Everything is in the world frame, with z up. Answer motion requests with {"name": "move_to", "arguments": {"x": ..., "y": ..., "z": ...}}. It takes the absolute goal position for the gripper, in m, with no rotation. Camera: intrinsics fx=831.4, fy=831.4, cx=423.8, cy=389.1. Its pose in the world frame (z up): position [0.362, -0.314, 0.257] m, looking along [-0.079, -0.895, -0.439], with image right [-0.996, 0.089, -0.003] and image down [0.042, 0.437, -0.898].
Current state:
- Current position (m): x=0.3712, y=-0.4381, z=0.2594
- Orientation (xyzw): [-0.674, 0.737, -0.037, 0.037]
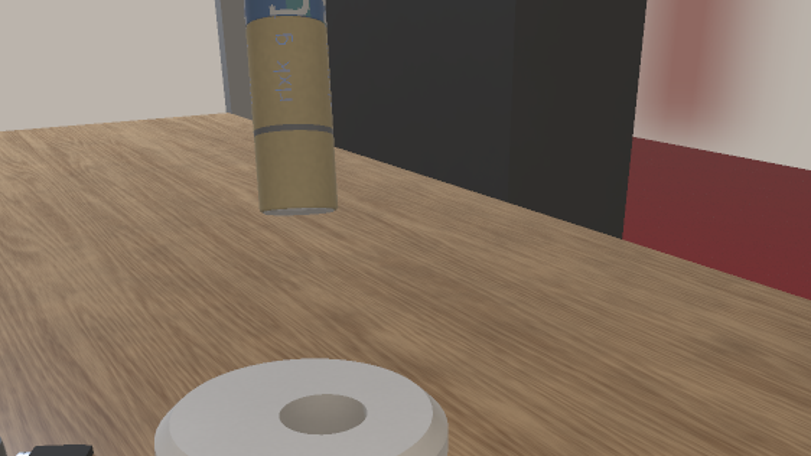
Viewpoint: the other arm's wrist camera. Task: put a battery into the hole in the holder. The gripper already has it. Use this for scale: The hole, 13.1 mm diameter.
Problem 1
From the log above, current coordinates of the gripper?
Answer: x=0.3712, y=-0.4381, z=0.2594

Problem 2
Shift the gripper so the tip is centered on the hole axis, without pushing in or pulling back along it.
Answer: {"name": "move_to", "arguments": {"x": 0.3691, "y": -0.4366, "z": 0.2594}}

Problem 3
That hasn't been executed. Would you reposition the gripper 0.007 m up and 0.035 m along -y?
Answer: {"name": "move_to", "arguments": {"x": 0.3712, "y": -0.4731, "z": 0.2664}}
